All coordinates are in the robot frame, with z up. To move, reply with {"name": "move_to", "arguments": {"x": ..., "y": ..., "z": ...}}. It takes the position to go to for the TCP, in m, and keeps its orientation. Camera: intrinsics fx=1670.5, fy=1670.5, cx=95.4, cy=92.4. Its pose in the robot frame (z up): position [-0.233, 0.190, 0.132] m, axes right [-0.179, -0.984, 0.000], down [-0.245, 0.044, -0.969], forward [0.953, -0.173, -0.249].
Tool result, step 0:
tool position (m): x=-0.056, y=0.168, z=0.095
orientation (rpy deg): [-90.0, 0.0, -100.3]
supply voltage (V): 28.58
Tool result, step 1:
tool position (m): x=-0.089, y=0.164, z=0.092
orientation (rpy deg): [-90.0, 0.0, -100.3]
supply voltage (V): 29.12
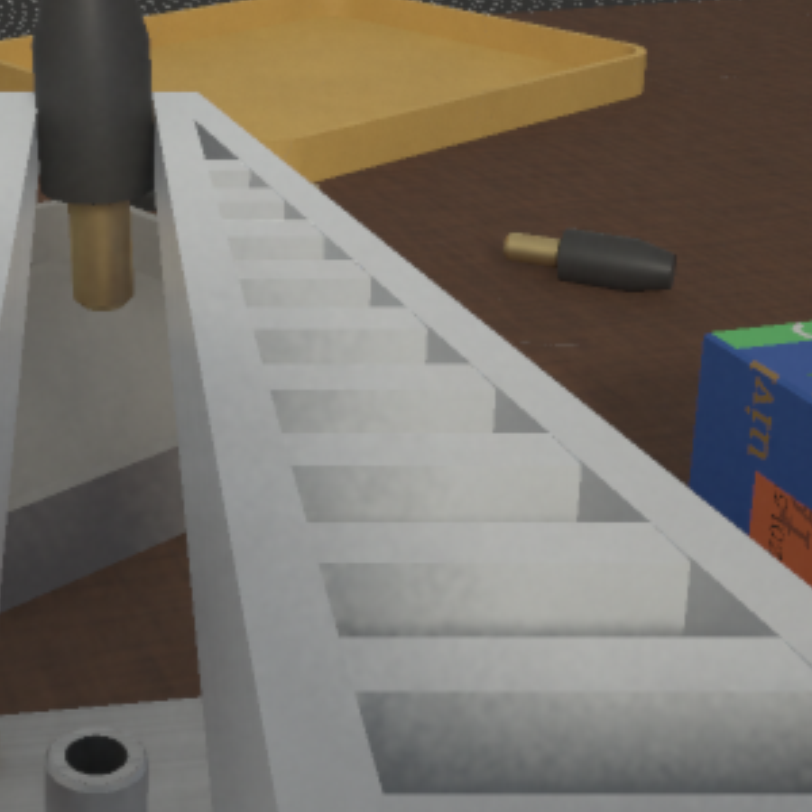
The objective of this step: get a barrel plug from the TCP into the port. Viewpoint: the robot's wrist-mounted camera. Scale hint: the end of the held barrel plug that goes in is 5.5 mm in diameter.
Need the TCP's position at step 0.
x=-0.056, y=0.168, z=0.095
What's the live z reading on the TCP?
0.092
